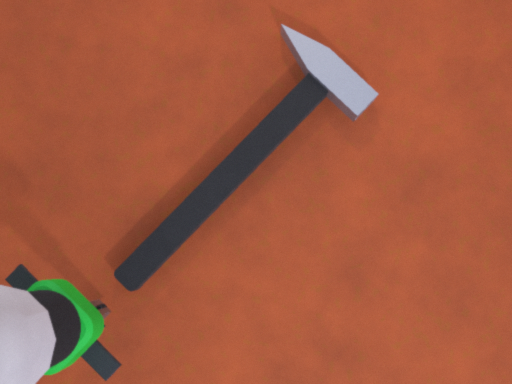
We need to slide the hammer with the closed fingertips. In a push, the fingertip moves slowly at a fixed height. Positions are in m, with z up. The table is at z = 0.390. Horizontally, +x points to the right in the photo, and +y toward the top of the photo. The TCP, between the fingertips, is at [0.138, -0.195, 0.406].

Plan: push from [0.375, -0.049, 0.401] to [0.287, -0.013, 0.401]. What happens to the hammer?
It slides, and turns clockwise by about 25° (seen from above).
